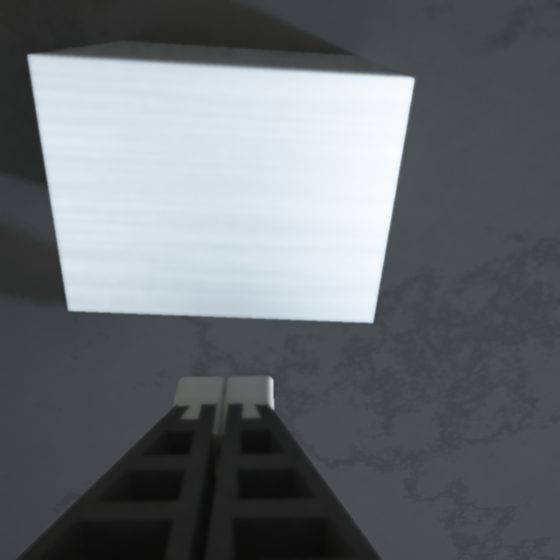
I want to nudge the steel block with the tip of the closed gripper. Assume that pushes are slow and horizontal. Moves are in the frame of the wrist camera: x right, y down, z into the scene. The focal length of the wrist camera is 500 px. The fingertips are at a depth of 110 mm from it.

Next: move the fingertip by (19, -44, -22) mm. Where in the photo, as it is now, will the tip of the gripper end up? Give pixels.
(324, 180)

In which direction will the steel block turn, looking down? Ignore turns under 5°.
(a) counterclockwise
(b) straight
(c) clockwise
a

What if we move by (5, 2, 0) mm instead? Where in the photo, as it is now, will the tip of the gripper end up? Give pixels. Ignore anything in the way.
(249, 408)

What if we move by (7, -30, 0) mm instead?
(257, 261)

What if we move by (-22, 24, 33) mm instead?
(163, 454)
